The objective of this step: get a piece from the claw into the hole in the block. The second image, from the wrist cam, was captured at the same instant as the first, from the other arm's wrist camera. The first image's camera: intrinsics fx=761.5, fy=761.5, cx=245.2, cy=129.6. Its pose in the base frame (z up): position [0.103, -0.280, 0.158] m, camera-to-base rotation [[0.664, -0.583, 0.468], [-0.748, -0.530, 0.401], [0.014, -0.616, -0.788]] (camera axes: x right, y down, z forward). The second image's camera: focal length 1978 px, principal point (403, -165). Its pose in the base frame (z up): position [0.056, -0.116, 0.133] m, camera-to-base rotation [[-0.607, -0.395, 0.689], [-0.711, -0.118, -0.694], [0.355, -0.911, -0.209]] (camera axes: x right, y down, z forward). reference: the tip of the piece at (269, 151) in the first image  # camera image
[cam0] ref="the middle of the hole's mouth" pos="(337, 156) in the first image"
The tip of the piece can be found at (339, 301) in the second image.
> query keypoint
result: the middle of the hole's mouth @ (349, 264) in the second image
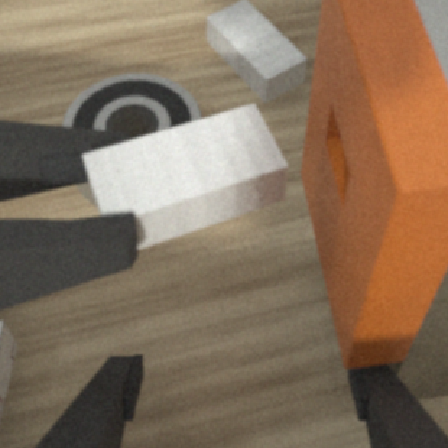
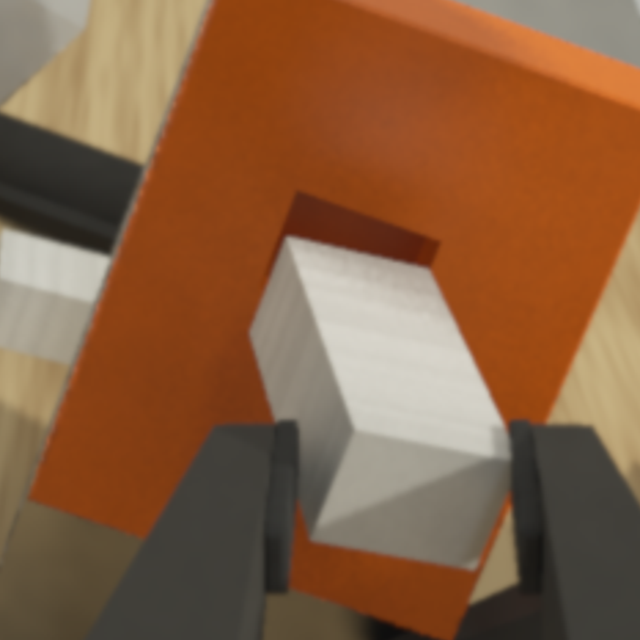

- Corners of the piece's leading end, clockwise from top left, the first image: (254, 103), (288, 166), (284, 200), (253, 139)
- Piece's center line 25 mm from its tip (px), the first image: (119, 199)
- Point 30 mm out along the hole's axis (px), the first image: (153, 175)
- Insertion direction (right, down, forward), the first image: [0.99, -0.10, 0.10]
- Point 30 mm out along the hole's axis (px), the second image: (339, 433)
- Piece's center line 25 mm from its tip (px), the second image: (406, 473)
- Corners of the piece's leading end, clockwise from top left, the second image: (286, 236), (429, 269), (391, 363), (249, 333)
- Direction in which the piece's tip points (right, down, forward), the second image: [-0.23, -0.30, 0.93]
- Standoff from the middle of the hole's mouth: 1.10 cm
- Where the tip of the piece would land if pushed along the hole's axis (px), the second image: (343, 246)
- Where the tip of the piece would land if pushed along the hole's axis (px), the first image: (336, 144)
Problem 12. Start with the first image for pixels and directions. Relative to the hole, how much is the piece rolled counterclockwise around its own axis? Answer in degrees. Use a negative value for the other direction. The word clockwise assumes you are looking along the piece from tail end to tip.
0
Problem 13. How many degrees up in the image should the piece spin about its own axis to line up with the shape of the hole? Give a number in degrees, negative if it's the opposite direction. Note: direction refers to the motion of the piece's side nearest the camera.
0
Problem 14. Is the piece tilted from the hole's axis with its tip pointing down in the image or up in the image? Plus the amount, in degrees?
Up, 11 degrees
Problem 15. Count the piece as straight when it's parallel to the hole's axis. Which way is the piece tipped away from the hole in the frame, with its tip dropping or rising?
rising
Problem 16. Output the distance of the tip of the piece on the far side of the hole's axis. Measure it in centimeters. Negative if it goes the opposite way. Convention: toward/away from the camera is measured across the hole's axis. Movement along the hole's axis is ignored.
-0.05
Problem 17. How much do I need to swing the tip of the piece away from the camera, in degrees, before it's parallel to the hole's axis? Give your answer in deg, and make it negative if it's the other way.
-8
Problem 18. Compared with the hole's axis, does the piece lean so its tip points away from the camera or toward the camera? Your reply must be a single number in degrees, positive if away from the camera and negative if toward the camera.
8
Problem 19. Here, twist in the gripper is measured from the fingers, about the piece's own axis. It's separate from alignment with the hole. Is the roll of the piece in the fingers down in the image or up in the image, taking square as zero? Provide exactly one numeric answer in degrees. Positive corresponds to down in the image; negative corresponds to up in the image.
21
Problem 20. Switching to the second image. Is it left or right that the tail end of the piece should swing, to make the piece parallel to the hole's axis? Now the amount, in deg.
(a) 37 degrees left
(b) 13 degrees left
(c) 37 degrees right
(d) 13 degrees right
b
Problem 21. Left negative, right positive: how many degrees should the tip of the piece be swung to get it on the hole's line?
13°
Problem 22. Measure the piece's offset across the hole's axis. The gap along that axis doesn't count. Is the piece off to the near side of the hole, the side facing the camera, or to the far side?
near
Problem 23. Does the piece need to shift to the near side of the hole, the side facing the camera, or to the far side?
far
